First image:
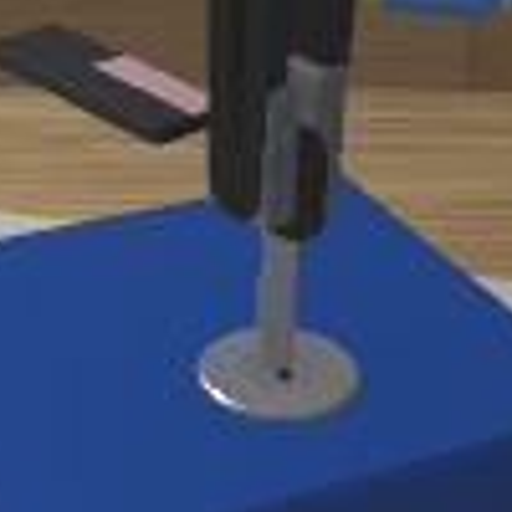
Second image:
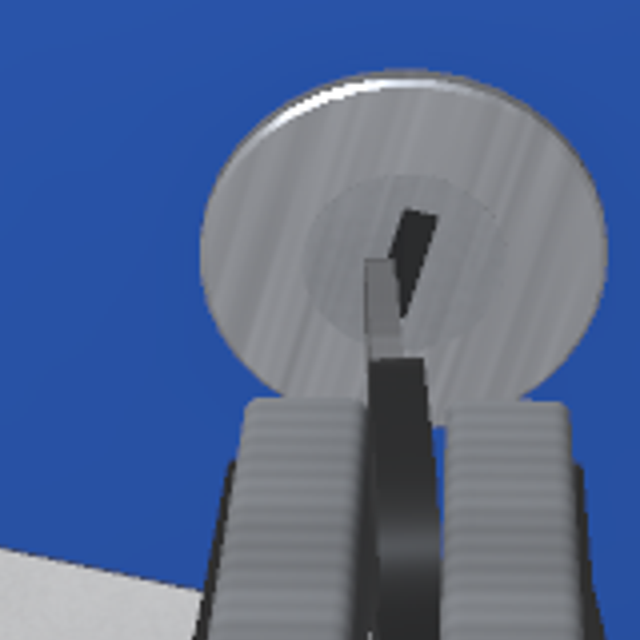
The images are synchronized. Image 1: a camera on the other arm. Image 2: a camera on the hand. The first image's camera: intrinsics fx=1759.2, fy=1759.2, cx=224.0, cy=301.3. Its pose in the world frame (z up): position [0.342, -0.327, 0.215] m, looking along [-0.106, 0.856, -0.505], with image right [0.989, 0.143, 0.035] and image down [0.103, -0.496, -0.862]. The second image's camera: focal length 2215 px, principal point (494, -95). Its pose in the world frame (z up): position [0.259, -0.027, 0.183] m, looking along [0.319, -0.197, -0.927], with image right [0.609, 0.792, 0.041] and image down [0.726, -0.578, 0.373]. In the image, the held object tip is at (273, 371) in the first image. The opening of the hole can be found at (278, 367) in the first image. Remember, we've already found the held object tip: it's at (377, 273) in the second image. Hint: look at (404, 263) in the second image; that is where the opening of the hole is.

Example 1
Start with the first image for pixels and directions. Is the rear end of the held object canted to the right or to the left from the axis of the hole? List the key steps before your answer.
Tip at (273, 371)
20 mm back along its center line: (275, 263)
If it were straight, that would be at (279, 268)
The difference has a component of 4.3 px to the left
At about 6.1 px/mm, that's 4.3 / 6.1 = 0.7 mm
Its rear end leans asin(0.7 / 20) = 2° that way, so its tip points to the right
=> left

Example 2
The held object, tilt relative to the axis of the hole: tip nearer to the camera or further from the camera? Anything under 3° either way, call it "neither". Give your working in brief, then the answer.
Tip at (273, 371)
20 mm back along its center line: (275, 263)
If it were straight, that would be at (279, 268)
The difference has a component of 5.5 px further from the camera
At about 2.96 px/mm, that's 5.5 / 2.96 = 1.9 mm
Its rear end leans asin(1.9 / 20) = 5° that way, so its tip points nearer to the camera
=> nearer

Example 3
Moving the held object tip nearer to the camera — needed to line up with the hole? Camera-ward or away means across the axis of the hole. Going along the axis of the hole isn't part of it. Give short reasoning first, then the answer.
The first image: tip at (273, 371), hole at (278, 367)
The second image: tip at (377, 273), hole at (404, 263)
Let g be the gap along the axis, d the offset away from the first image's camera, and s the offset to the right in the first image
s ≈ -0.8 mm
In the first image it looks -0.7 mm out along the axis: 0.84 g + 0.54 d = -0.7
In the second image it looks 0.7 mm out along the axis: 0.52 g - 0.58 d + 0.63 s = 0.7
Solving: g = 0.3 mm, d = -1.8 mm
=> no

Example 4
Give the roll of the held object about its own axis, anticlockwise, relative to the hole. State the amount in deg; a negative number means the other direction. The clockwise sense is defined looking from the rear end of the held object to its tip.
16

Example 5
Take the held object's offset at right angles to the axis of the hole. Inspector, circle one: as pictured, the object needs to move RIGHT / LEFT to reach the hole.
Right
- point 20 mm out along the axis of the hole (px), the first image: (284, 265)
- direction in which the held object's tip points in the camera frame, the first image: [-0.01, 0.91, 0.42]
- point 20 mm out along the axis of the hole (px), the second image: (405, 441)
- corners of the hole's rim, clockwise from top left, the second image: (404, 207), (439, 216), (405, 318), (369, 310)
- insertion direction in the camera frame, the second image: [-0.04, -0.37, 0.93]
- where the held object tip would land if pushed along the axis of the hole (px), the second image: (377, 271)
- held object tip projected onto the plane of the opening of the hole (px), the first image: (273, 372)
